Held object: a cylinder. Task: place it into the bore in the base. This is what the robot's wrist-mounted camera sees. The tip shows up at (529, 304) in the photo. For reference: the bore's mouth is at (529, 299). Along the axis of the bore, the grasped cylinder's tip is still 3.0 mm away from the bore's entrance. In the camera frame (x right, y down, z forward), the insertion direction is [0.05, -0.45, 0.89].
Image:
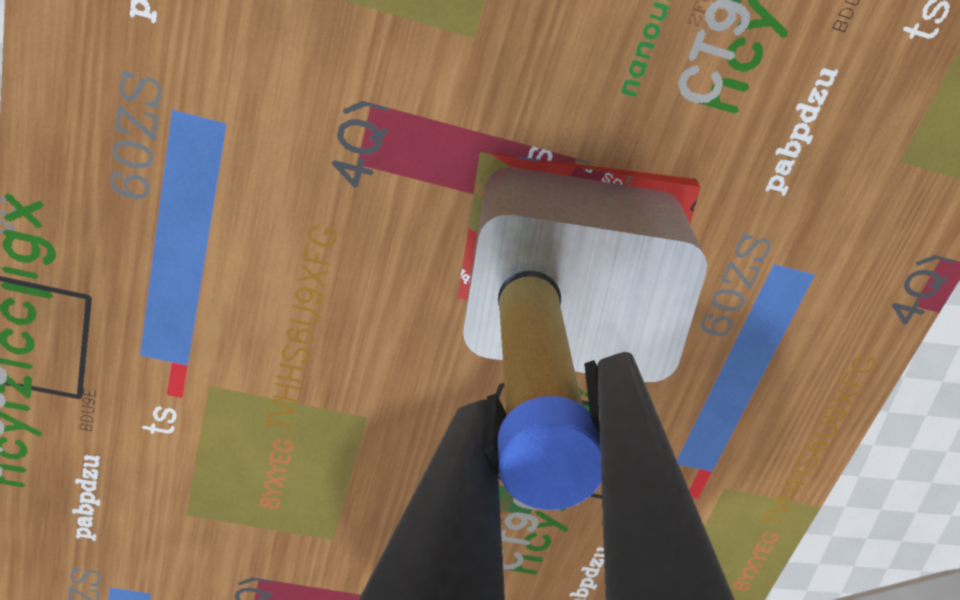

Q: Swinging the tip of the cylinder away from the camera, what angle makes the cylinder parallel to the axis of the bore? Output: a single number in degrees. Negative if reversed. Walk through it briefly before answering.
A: Tip at (529, 304)
50 mm back along its center line: (546, 422)
If it were straight, that would be at (530, 428)
The difference has a component of 5.8 px toward the camera
At about 4.48 px/mm, that's 5.8 / 4.48 = 1.3 mm
Its back end leans asin(1.3 / 50) = 1° that way, so its tip points away from the camera
So: -1
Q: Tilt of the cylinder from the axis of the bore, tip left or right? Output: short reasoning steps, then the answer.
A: Tip at (529, 304)
50 mm back along its center line: (546, 422)
If it were straight, that would be at (530, 428)
The difference has a component of 15.7 px right
At about 5.45 px/mm, that's 15.7 / 5.45 = 2.9 mm
Its back end leans asin(2.9 / 50) = 3° that way, so its tip points left
So: left
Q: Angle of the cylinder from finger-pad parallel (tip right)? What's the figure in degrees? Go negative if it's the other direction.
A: -4
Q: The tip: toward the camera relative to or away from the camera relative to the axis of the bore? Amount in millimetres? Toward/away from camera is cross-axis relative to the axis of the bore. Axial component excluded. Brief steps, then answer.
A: Tip at (529, 304), bore at (529, 299)
Gap along the axis ≈ 3.0 mm
Pushed straight in, it lands at (528, 298)
Its miss has a component of 1.0 px toward the camera
Scale that way ≈ 3.72 px/mm
Offset = 1.0 / 3.72 = 0.3 mm
So: toward, 0.3 mm
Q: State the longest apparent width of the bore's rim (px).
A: 64 px
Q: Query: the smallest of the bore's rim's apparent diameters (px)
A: 56 px
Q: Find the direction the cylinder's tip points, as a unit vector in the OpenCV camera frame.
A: [-0.01, -0.43, 0.90]
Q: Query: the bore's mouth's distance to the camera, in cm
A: 20.4 cm
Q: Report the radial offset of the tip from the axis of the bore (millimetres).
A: 0.3 mm
